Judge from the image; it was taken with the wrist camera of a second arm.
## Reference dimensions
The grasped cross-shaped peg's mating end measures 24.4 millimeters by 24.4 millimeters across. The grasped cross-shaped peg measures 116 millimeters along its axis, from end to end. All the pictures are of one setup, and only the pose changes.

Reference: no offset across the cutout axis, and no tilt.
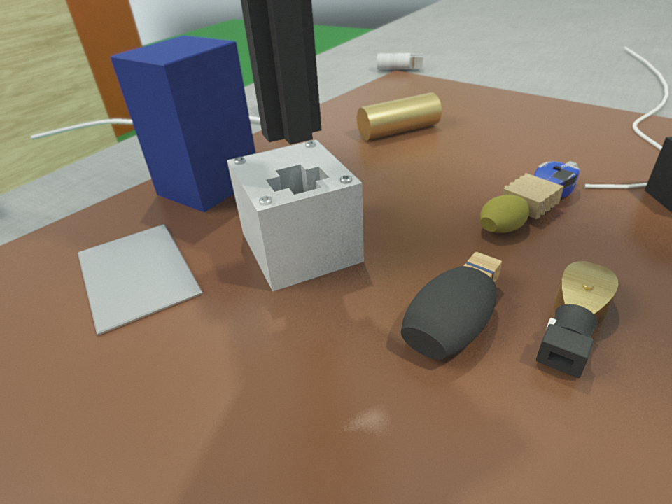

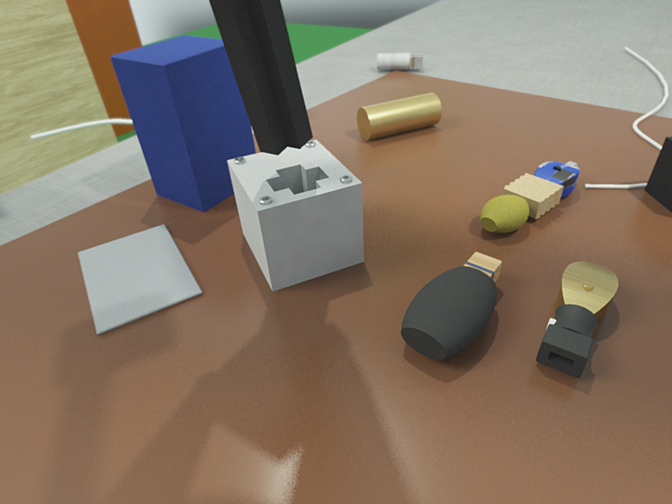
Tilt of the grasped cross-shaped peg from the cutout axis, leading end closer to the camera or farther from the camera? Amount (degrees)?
farther, 5.7°
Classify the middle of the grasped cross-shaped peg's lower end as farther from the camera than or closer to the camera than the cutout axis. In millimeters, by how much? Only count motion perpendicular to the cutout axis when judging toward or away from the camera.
farther, 4.2 mm
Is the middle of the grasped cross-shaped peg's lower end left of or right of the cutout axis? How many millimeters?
left, 3.4 mm
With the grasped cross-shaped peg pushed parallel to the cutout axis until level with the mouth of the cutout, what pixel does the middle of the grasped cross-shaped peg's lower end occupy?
(289, 175)

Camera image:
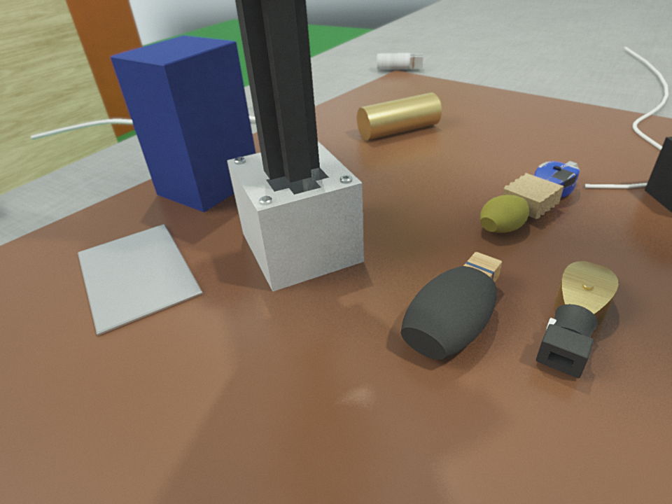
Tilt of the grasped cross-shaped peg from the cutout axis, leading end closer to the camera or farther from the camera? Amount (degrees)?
0.0°
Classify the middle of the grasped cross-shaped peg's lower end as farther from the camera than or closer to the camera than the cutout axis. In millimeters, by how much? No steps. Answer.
farther, 1.0 mm
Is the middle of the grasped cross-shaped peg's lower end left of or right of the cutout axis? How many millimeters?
left, 2.1 mm
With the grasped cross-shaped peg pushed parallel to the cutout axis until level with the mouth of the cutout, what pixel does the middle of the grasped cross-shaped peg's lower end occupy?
(293, 178)

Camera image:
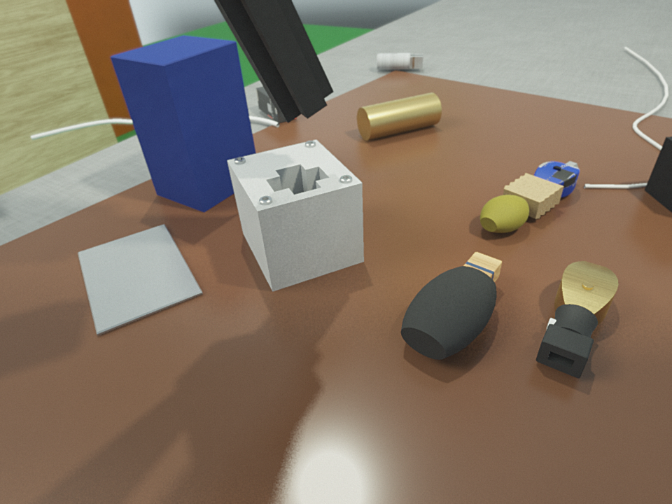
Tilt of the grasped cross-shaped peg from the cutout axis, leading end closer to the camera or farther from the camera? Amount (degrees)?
farther, 6.9°
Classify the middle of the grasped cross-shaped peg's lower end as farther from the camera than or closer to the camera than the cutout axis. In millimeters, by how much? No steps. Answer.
farther, 7.4 mm
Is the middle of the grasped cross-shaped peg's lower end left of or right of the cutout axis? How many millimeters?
right, 7.8 mm
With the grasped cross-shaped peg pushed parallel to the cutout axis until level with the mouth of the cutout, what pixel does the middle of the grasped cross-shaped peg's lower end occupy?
(312, 169)
